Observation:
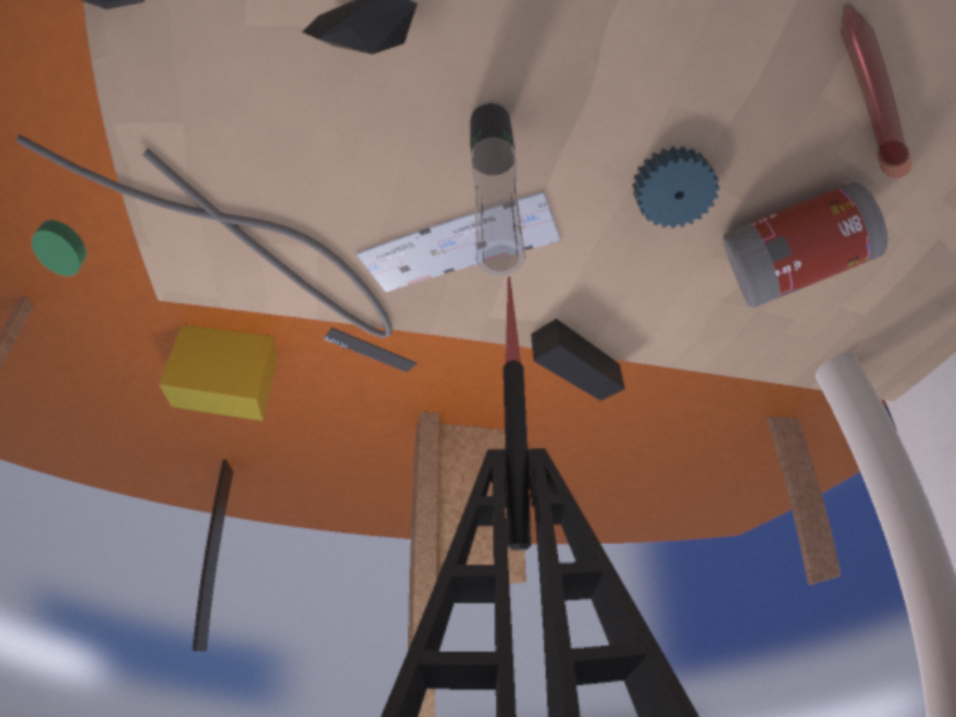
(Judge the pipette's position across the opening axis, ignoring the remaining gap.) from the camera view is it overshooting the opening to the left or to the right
to the right
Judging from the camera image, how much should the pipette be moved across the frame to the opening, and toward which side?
2.2 mm toward the left
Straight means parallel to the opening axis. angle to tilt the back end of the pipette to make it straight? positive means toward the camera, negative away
+4°
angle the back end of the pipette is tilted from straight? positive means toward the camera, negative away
-4°
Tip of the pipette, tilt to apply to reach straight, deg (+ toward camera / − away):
-4°
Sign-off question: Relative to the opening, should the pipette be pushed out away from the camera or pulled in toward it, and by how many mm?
In toward the camera, 7.1 mm
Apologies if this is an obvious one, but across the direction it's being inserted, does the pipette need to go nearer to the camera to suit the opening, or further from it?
nearer
